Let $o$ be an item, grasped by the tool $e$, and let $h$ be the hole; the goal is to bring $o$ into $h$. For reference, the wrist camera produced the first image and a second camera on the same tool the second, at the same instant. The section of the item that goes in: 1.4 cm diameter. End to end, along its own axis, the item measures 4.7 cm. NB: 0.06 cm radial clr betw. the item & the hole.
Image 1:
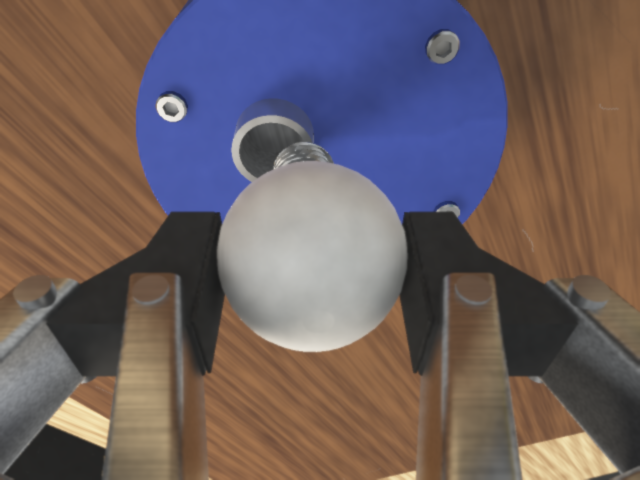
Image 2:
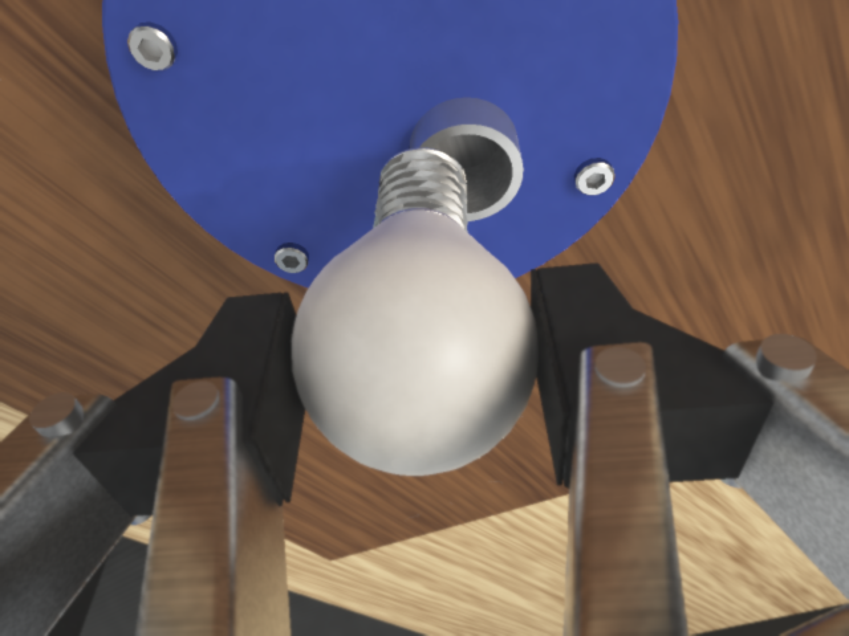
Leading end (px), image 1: (303, 169)
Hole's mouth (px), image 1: (273, 153)
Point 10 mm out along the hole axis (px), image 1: (270, 178)
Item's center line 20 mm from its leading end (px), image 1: (308, 217)
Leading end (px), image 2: (422, 180)
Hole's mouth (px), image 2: (465, 176)
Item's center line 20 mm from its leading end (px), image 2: (418, 277)
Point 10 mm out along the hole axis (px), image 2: (468, 213)
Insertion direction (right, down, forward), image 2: [0.01, -0.73, 0.68]
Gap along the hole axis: 3.3 mm
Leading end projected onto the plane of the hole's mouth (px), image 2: (422, 169)
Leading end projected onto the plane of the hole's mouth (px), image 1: (303, 161)
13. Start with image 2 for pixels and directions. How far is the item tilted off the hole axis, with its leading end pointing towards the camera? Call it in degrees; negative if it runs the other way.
+7
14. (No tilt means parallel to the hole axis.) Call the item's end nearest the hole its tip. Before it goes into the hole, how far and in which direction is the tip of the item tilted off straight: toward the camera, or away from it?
7° toward the camera
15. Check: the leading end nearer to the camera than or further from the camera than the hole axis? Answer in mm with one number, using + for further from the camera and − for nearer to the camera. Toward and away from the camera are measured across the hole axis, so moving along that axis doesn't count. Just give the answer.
-1.8
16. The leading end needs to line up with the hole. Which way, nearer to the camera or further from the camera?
Further
